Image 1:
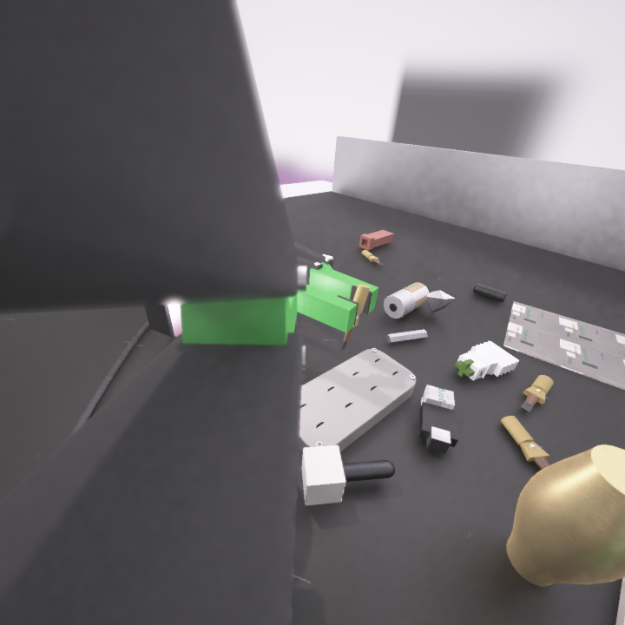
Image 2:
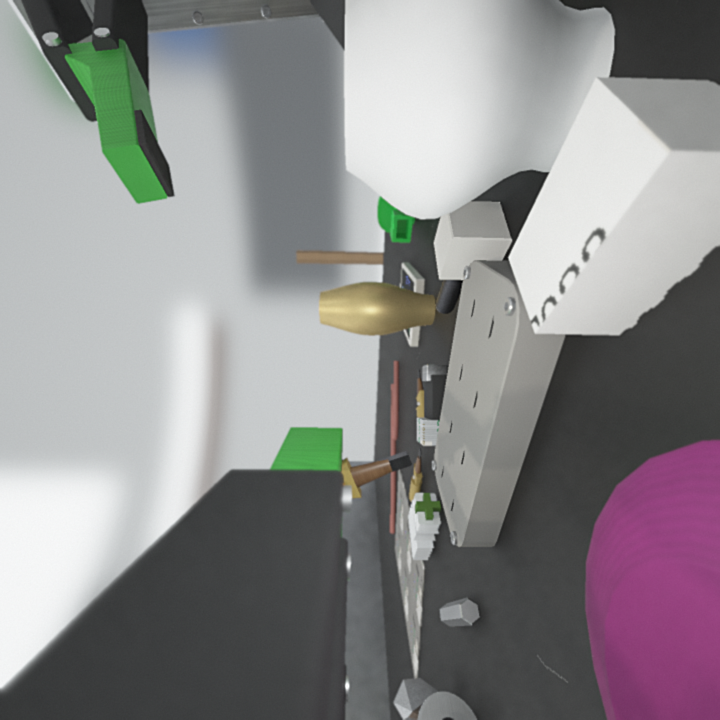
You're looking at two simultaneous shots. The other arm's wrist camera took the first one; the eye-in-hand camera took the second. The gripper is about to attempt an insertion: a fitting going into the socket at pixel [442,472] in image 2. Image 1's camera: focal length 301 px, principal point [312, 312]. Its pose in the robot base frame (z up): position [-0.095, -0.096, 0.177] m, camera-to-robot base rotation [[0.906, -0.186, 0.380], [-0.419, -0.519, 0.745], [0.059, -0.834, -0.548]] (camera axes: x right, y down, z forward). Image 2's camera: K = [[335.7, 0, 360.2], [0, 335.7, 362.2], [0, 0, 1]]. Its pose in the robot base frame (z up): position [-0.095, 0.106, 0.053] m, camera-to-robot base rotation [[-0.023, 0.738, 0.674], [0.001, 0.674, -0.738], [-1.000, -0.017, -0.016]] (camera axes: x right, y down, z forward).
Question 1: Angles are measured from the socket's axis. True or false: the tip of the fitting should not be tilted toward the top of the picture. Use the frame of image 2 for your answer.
True
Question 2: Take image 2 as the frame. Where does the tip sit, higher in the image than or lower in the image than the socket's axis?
Higher
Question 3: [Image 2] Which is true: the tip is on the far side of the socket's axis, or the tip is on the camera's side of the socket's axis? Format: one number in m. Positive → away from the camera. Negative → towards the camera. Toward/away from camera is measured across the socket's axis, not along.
-0.043
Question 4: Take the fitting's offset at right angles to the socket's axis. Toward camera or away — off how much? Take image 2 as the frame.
43 mm toward the camera.
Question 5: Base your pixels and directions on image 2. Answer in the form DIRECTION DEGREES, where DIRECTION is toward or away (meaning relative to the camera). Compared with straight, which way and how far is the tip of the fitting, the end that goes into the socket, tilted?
toward 12
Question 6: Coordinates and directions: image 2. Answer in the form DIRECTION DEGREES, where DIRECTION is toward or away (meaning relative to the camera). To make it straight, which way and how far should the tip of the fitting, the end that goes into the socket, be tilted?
away 12
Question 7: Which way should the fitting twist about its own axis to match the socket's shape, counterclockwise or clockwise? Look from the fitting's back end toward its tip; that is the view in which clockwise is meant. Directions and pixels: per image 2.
Clockwise
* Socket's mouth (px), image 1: [395, 373]
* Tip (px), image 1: [342, 349]
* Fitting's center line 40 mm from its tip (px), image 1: [360, 298]
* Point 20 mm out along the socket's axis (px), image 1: [400, 353]
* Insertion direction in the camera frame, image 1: [-0.06, 0.83, 0.55]
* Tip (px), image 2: [410, 458]
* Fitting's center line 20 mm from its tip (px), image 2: [354, 477]
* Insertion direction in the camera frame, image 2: [1.00, 0.02, 0.02]
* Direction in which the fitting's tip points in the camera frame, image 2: [0.94, -0.34, -0.08]
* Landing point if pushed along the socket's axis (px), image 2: [474, 459]
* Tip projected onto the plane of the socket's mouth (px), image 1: [339, 371]
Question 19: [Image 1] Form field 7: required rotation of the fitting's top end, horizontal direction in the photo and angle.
Left, 7°
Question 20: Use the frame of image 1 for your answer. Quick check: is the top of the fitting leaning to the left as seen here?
No.
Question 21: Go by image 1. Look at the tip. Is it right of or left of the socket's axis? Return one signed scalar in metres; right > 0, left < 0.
-0.041
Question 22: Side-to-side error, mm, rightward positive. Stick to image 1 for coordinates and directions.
-41 mm
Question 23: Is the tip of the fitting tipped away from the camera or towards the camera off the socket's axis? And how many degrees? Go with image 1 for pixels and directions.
Towards, 20°
